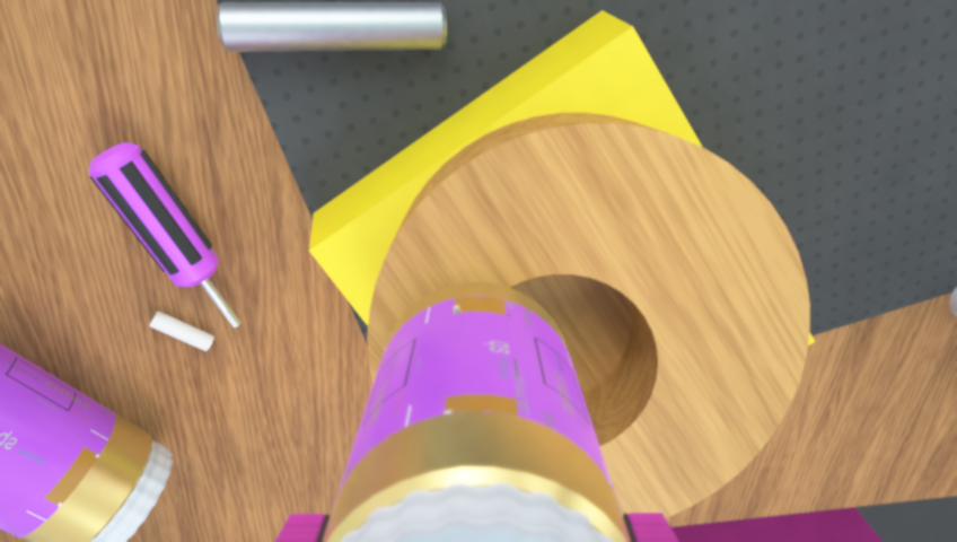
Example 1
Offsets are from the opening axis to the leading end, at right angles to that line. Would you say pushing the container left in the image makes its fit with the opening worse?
Yes
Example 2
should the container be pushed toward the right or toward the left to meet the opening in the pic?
toward the right
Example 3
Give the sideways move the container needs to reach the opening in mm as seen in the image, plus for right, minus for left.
+28 mm
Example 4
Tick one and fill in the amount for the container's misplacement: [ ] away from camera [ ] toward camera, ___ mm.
Toward camera, 5 mm
